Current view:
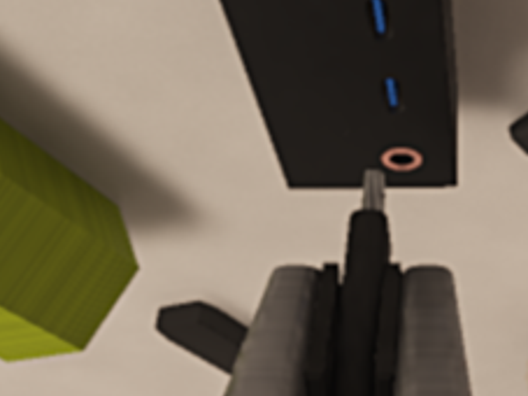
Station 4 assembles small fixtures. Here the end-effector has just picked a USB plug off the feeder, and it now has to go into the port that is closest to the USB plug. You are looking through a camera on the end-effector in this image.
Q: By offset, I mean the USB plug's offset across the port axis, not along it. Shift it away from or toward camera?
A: Toward
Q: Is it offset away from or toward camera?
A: Away
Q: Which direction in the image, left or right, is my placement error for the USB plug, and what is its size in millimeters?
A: Left, 1.5 mm
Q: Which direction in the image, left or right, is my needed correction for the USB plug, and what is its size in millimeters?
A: Right, 1.5 mm
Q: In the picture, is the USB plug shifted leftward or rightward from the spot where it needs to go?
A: It's shifted leftward.
